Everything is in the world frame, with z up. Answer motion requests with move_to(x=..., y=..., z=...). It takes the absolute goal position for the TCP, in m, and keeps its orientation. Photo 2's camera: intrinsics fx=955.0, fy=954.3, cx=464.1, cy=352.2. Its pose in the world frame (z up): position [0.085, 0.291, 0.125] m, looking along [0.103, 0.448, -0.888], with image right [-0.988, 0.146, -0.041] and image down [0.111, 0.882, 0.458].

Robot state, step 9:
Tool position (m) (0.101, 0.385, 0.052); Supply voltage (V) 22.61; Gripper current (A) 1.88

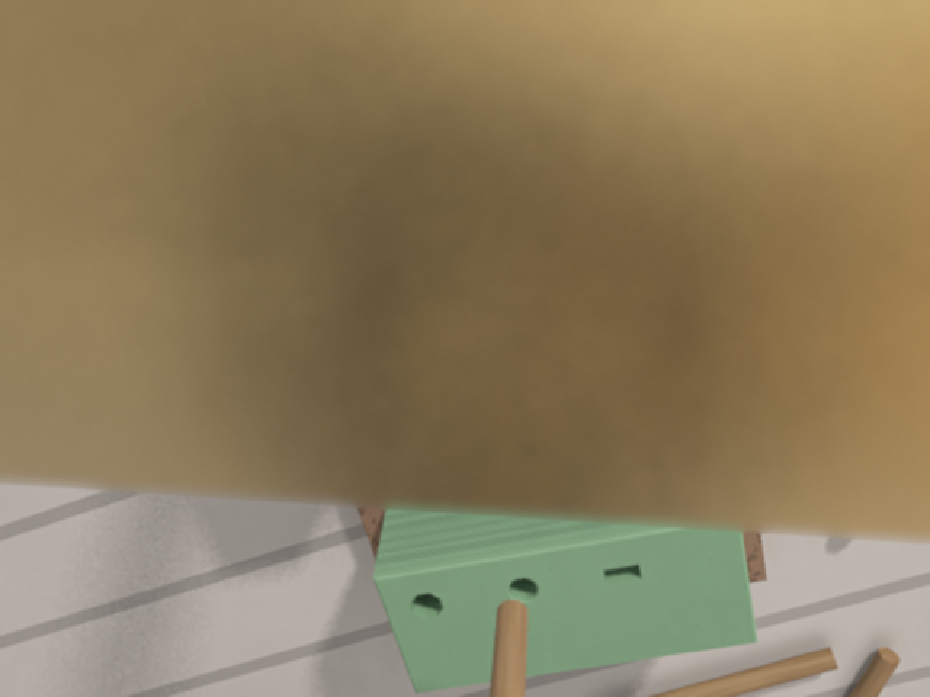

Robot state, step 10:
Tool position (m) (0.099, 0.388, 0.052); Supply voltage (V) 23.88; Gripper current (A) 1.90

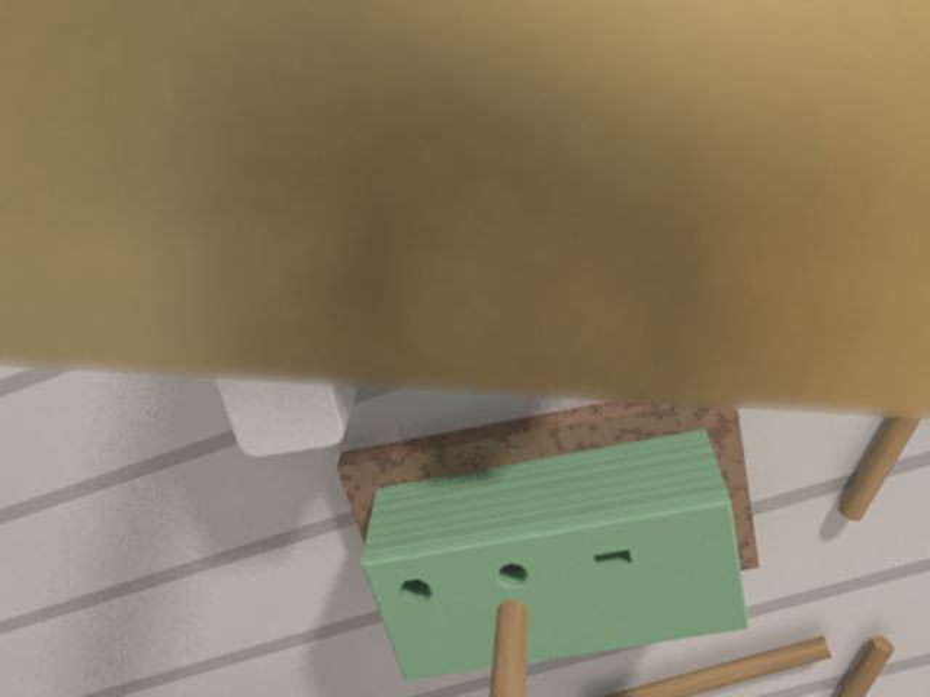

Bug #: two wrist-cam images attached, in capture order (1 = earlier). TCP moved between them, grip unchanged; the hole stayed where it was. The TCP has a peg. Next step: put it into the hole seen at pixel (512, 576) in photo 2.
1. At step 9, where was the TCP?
(0.101, 0.385, 0.052)
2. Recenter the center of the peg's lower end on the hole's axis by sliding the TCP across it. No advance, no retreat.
move_to(x=0.100, y=0.400, z=0.052)
